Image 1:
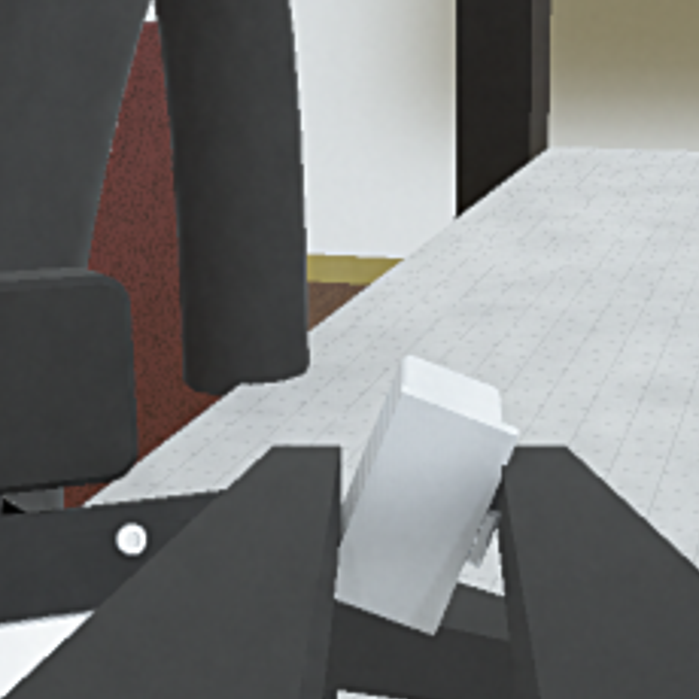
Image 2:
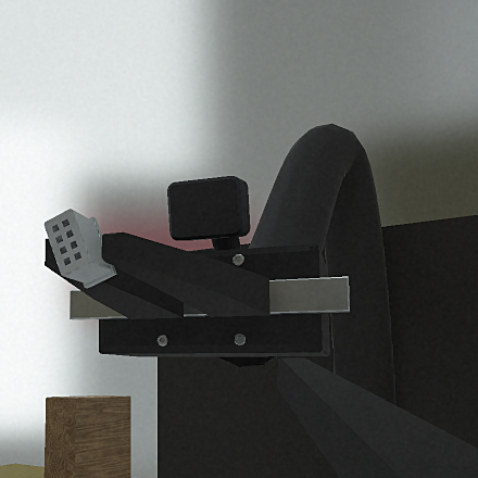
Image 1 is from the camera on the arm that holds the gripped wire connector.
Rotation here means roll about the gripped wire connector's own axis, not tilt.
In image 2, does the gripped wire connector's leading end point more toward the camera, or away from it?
Toward
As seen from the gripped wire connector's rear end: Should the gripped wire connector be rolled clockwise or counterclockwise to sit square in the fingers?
Counterclockwise
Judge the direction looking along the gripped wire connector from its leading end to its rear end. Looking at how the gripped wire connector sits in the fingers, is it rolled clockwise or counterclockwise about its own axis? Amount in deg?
Counterclockwise, 22°
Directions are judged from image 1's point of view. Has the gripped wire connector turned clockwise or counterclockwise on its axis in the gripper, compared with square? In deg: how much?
Clockwise, 22°
